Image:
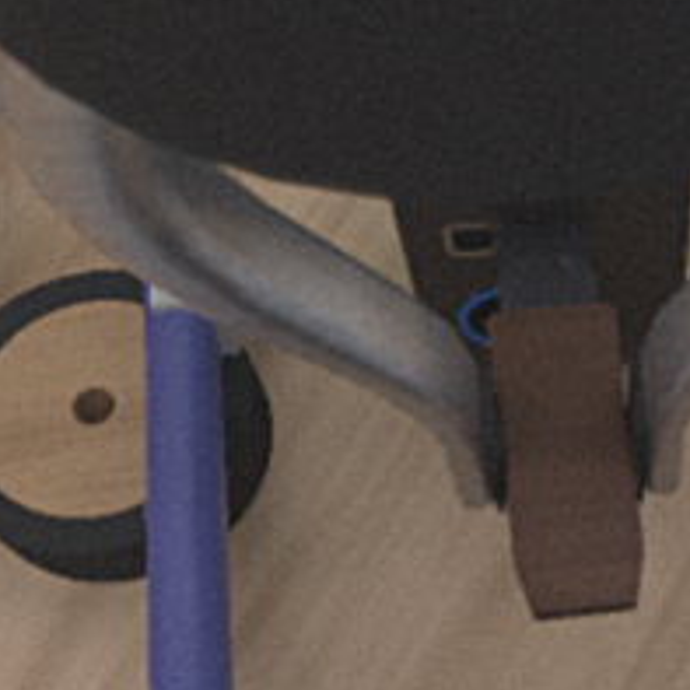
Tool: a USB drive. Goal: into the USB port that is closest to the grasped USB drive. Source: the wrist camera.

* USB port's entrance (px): (501,237)
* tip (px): (540,229)
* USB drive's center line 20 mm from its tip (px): (558,379)
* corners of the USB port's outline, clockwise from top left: (449,229), (549,222), (551,246), (454,252)
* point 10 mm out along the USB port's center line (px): (505,306)
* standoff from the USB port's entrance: 1 mm
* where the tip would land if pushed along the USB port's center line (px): (539,224)
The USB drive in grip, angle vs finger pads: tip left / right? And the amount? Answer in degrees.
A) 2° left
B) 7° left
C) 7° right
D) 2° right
A
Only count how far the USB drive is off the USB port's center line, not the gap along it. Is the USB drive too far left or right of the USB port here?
right
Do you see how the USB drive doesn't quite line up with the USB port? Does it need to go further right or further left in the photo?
It needs to go further left.
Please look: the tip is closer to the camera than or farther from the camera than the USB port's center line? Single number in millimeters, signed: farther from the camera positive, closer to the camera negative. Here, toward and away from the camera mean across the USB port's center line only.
-2
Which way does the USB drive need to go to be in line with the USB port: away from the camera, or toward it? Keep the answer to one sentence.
It needs to go away from the camera.
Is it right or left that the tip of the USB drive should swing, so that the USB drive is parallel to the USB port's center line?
right
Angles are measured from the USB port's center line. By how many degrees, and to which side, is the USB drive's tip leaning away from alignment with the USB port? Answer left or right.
3 degrees, left
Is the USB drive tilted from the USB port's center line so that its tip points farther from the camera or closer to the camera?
closer
